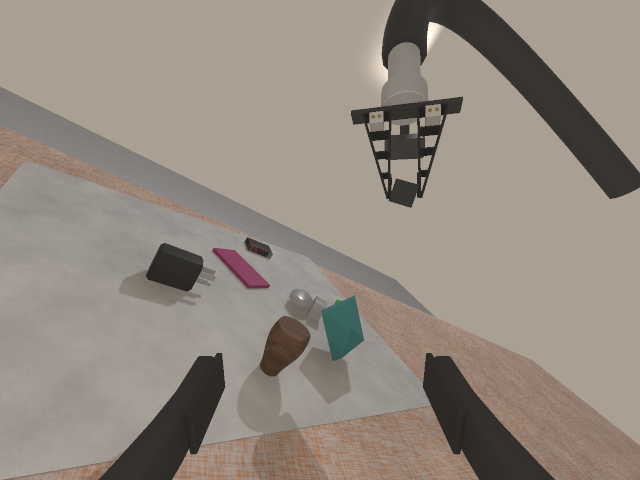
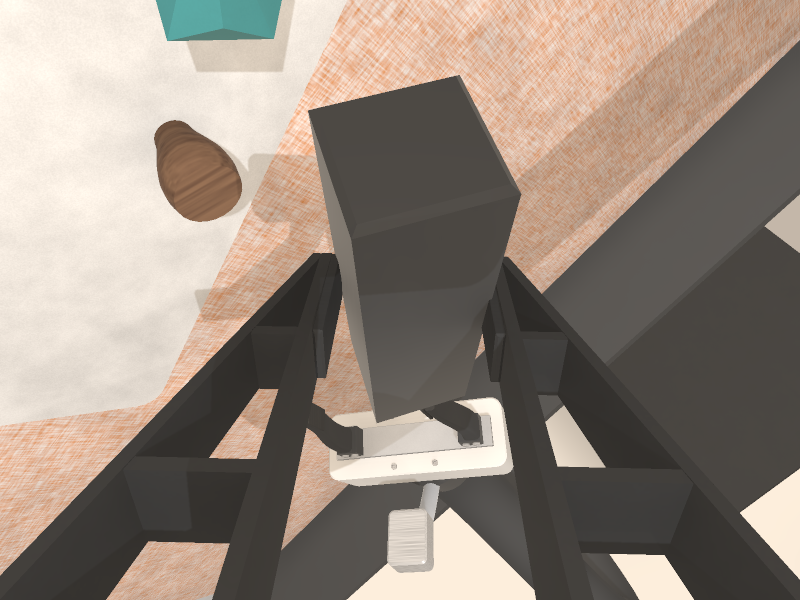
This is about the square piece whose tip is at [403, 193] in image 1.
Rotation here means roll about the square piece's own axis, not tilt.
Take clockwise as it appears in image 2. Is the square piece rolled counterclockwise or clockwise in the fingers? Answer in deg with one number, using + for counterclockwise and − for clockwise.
19
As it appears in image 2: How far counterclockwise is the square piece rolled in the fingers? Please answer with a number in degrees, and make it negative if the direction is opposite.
19
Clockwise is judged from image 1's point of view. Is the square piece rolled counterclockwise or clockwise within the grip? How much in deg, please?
19 deg clockwise
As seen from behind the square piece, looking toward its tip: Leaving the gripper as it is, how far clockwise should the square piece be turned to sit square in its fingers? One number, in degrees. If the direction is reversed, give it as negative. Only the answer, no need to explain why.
19
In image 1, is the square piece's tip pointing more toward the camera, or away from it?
toward
